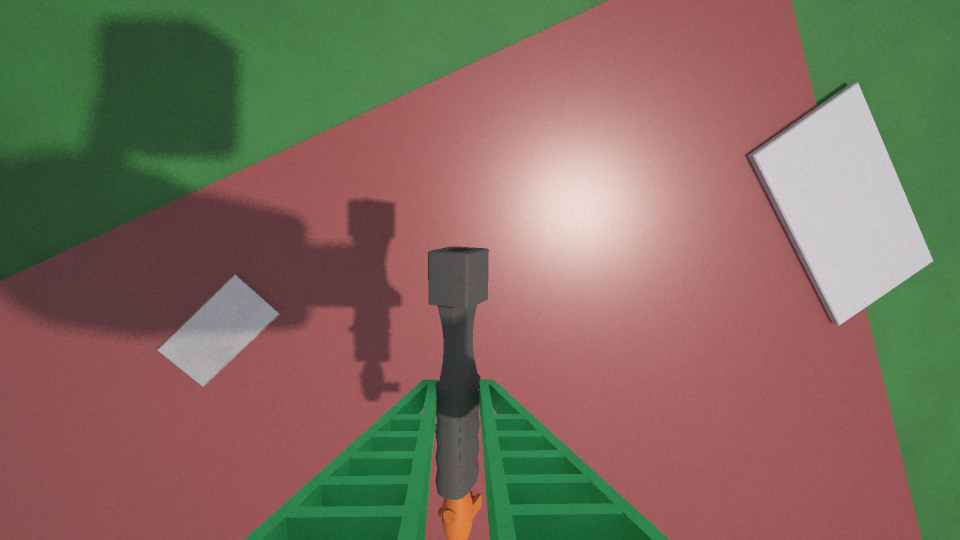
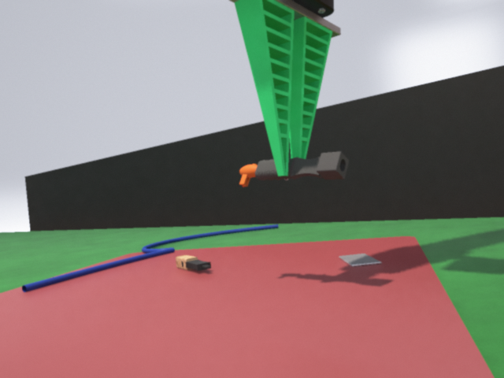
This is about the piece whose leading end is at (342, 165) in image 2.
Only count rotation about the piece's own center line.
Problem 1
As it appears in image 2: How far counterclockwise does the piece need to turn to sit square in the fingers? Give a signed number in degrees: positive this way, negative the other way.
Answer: 27

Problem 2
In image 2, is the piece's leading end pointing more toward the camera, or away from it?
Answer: toward
